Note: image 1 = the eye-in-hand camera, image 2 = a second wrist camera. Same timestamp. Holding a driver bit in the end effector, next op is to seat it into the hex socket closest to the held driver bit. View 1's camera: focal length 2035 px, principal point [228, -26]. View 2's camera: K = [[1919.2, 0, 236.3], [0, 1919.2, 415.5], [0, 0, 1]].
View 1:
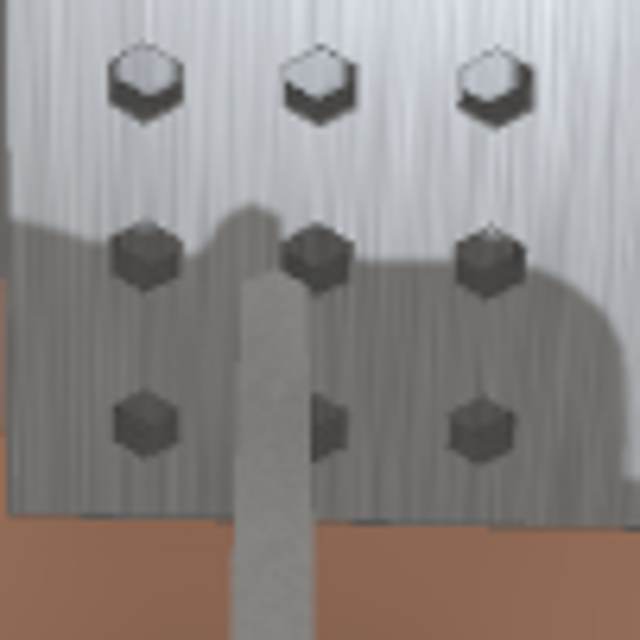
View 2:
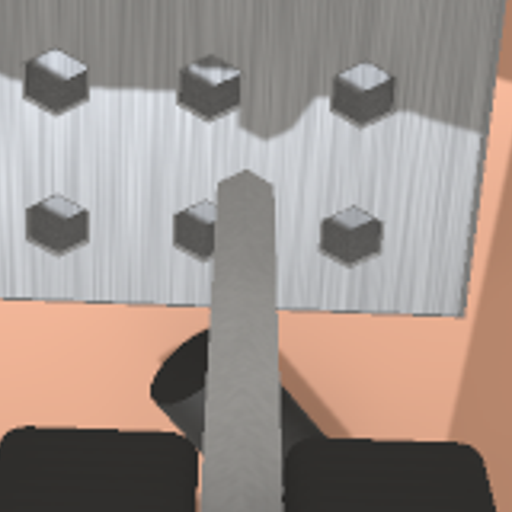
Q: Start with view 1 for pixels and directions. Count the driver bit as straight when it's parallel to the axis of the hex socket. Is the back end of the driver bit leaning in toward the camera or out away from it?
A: away
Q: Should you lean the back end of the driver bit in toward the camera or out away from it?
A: toward
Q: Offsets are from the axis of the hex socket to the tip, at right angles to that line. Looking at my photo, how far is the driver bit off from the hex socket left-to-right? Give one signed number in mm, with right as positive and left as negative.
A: -3 mm
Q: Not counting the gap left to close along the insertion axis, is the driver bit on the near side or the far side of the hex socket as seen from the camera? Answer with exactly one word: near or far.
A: near
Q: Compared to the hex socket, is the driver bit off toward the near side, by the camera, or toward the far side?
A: Toward the near side, 3 mm.
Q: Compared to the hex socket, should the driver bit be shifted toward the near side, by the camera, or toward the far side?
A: Toward the far side, 3 mm.
